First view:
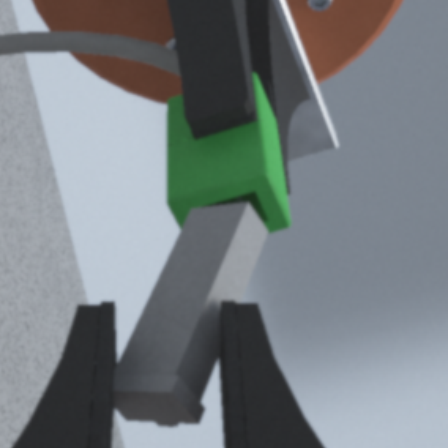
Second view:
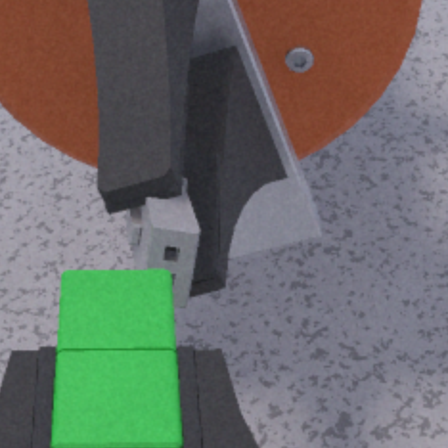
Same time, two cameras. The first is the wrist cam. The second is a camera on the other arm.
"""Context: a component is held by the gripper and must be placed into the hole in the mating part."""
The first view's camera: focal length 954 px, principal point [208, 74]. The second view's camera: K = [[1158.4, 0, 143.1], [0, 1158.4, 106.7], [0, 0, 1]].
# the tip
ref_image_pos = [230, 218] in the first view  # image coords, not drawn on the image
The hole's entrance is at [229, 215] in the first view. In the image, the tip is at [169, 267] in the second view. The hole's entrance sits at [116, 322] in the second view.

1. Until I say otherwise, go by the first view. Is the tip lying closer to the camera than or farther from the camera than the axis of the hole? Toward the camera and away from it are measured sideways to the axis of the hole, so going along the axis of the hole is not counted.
closer
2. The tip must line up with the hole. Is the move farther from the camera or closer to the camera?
farther
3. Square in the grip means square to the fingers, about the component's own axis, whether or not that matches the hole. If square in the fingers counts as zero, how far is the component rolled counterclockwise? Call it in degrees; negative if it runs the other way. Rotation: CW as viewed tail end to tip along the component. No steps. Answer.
33
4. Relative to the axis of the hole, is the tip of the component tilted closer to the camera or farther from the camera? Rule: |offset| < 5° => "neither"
closer
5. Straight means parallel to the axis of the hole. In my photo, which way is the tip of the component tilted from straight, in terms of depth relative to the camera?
Toward the camera
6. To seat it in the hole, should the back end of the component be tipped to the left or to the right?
right
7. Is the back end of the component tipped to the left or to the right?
left
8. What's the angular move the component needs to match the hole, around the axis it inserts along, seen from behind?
10 degrees clockwise
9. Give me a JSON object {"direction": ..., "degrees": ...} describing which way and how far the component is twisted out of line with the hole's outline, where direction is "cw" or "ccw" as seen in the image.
{"direction": "ccw", "degrees": 10}
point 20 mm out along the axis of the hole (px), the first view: [238, 329]
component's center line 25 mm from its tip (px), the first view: [156, 387]
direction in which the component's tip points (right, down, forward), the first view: [0.34, -0.65, 0.68]
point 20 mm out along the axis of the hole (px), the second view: [116, 210]
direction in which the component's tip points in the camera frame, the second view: [0.03, 0.13, -0.99]
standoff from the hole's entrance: 7 mm
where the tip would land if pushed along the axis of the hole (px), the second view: [172, 308]
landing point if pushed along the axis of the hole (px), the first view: [227, 182]
